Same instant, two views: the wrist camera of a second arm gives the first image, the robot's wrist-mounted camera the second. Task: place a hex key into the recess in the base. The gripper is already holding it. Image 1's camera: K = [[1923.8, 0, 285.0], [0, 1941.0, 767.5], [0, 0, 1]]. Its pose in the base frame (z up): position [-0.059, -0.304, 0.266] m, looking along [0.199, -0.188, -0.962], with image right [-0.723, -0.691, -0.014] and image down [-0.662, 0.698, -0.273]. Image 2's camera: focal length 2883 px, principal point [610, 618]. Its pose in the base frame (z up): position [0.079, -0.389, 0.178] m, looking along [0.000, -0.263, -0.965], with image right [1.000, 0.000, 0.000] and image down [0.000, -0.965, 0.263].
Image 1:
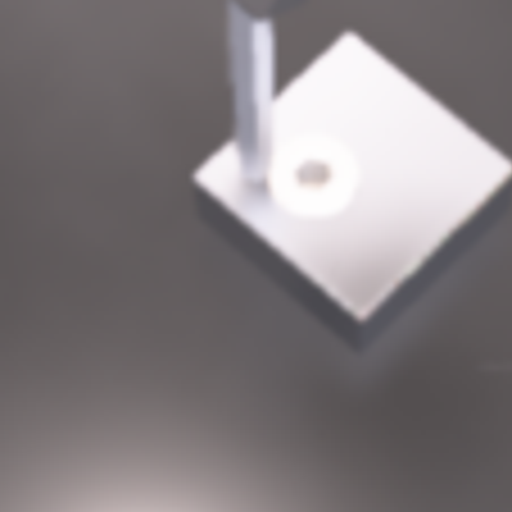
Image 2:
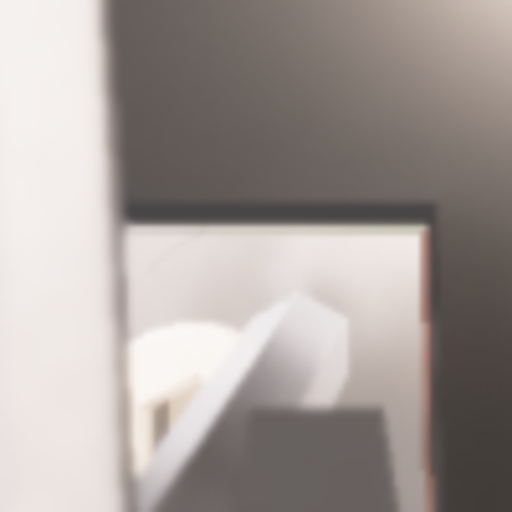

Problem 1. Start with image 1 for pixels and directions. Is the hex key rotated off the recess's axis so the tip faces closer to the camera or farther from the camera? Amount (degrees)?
0.0°
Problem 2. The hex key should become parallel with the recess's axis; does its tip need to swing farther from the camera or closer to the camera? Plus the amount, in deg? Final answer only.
0.0°
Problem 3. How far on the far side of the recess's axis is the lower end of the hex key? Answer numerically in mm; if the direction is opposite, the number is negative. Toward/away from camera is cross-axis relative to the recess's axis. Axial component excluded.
+0.4
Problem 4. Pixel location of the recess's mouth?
[313, 171]
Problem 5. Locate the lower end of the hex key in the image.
[255, 164]
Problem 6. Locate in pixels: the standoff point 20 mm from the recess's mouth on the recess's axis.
[313, 89]
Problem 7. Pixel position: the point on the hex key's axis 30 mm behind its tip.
[248, 35]
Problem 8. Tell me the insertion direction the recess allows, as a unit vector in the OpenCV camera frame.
[0.01, 0.27, 0.96]
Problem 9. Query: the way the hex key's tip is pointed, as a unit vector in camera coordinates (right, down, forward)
[0.01, 0.27, 0.96]
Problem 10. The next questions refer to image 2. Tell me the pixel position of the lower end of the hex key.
[301, 344]
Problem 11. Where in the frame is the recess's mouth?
[197, 439]
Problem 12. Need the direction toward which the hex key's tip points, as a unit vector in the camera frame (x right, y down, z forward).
[0.00, -0.26, 0.96]
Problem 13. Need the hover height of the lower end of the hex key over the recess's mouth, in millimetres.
1.7 mm
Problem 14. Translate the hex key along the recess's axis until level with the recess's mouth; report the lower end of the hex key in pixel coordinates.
[304, 339]
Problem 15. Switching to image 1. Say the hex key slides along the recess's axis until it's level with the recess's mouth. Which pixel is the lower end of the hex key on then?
[255, 171]
